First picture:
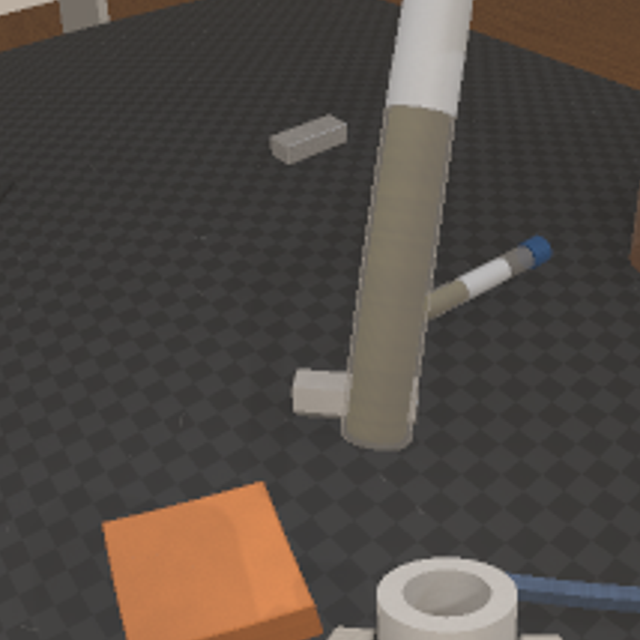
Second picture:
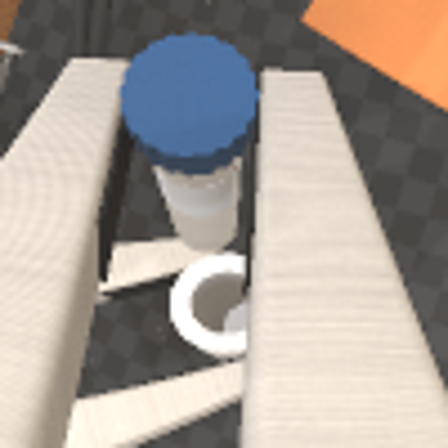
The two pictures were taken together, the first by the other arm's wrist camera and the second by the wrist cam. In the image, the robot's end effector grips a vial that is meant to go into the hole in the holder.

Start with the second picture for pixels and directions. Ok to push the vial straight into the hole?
Not yet. Tilt the vial's rear end 8° to the left and 5° toward the top of the picture, pivoting on its tip. Move the vial 12.1 mm toward the bottom of the picture. Then push it straight in.
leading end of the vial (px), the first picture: (374, 440)
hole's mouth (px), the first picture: (447, 592)
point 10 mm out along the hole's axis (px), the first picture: (447, 541)
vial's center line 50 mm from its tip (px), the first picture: (418, 124)
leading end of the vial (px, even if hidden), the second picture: (206, 226)
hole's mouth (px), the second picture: (226, 303)
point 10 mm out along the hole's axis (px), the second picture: (218, 296)
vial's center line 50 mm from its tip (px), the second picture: (200, 183)
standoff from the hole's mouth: 26.0 mm
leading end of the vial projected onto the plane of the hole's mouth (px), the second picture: (226, 250)
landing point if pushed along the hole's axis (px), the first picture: (379, 577)
